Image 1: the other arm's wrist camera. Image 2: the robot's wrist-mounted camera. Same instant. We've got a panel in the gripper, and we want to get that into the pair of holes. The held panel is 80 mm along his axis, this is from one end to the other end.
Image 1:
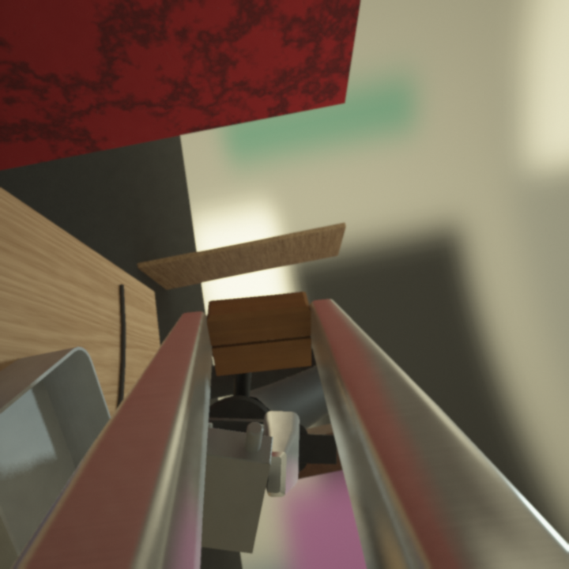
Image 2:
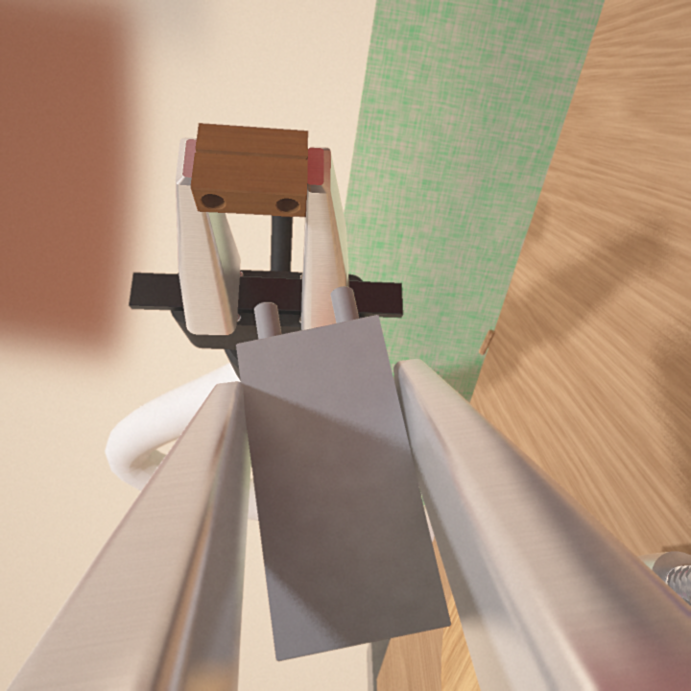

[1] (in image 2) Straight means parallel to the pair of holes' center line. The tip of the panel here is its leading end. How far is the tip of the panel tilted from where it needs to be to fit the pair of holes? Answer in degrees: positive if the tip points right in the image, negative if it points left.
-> -10°
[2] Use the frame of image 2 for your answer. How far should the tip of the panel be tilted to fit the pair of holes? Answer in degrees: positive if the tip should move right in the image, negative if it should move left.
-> +10°
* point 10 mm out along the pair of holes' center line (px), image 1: (265, 381)
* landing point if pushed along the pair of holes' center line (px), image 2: (305, 212)
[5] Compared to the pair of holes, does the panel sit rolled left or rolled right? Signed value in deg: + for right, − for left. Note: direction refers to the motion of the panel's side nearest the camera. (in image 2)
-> -10
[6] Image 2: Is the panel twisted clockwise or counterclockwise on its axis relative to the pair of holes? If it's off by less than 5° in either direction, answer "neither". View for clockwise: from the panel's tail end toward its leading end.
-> counterclockwise
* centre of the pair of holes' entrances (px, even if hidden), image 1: (263, 360)
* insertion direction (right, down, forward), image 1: [-0.04, -0.84, -0.54]
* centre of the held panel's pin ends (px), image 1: (227, 423)
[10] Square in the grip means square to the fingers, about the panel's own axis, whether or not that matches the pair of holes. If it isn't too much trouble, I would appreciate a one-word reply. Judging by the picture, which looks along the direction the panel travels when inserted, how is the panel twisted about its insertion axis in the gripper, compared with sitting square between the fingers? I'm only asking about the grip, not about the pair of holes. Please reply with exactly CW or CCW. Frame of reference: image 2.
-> CCW
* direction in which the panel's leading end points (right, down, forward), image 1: [0.14, -0.84, -0.52]
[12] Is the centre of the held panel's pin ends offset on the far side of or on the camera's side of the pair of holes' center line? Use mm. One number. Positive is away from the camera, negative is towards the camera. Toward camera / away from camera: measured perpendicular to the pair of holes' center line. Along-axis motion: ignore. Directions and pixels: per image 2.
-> +1.4
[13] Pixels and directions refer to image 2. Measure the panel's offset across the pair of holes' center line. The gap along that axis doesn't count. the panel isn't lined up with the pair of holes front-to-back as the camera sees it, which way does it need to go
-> forward, toward the camera
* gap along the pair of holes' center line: 27.6 mm
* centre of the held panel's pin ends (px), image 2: (303, 298)
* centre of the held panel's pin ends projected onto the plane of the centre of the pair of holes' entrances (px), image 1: (217, 370)
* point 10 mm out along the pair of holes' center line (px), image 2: (248, 234)
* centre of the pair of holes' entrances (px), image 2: (250, 204)
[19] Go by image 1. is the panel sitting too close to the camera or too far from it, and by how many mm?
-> too close to the camera, 1.0 mm
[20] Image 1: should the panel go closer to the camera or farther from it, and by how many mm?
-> farther from the camera, 1.0 mm
